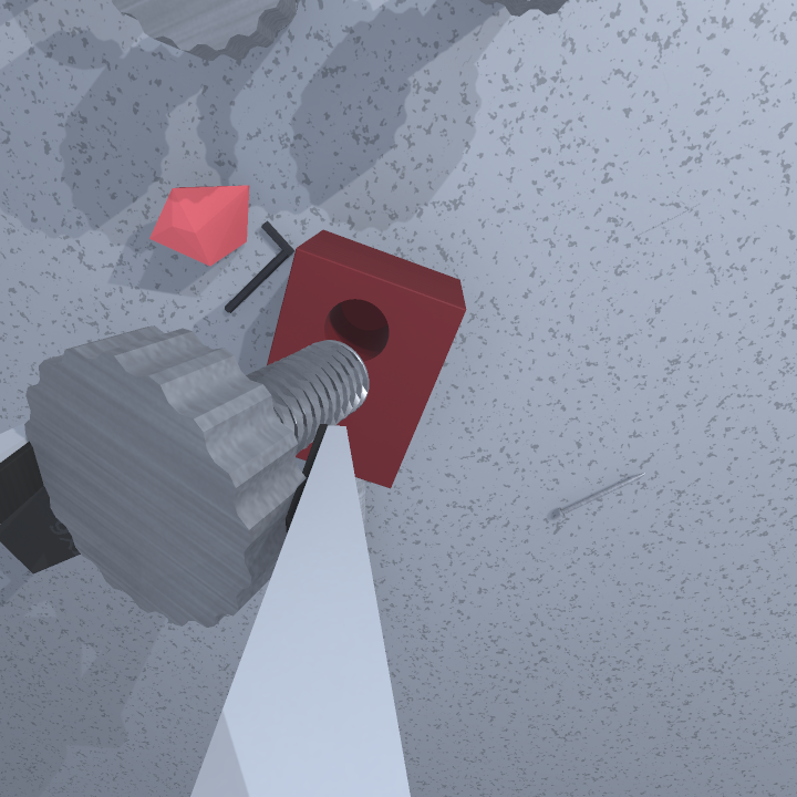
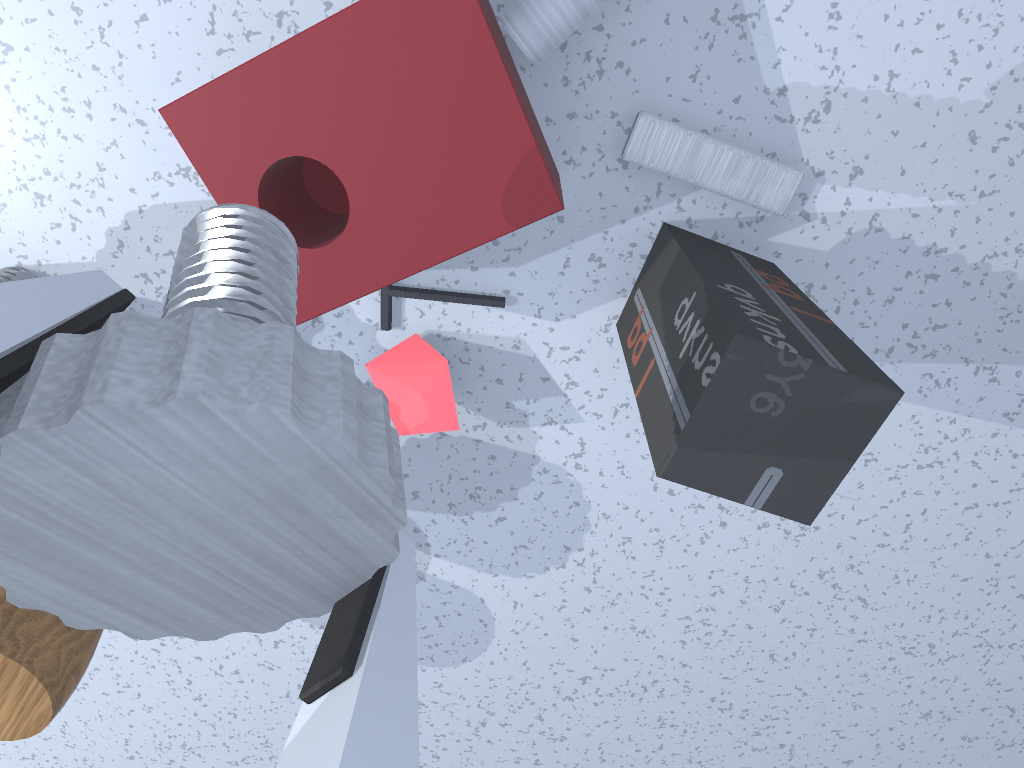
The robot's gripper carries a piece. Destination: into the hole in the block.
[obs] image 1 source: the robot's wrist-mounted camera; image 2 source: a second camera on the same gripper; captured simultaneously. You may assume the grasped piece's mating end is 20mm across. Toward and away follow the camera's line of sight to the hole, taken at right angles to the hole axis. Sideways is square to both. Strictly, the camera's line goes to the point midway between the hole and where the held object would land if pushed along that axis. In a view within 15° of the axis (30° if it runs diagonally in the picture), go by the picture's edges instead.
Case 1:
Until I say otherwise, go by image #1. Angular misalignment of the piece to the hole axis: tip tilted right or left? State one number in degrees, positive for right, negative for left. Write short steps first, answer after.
Tip at (336, 376)
50 mm back along its center line: (183, 467)
If it were straight, that would be at (284, 495)
The difference has a component of 107.8 px left
At about 6.07 px/mm, that's 107.8 / 6.07 = 17.8 mm
Its rear end leans asin(17.8 / 50) = 21° that way, so its tip points right
Answer: 21
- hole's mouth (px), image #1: (356, 331)
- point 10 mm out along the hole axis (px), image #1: (352, 341)
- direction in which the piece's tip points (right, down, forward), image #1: [0.44, -0.35, 0.83]
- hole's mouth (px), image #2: (303, 203)
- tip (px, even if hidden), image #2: (242, 250)
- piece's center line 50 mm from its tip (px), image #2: (210, 470)
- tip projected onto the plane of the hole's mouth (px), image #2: (303, 203)
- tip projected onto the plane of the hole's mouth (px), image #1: (356, 331)

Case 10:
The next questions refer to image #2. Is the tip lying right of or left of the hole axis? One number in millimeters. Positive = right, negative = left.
0.0

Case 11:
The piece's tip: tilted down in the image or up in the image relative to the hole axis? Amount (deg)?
up, 17°

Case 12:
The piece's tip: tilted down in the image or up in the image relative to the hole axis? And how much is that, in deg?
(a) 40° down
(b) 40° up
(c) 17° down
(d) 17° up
d
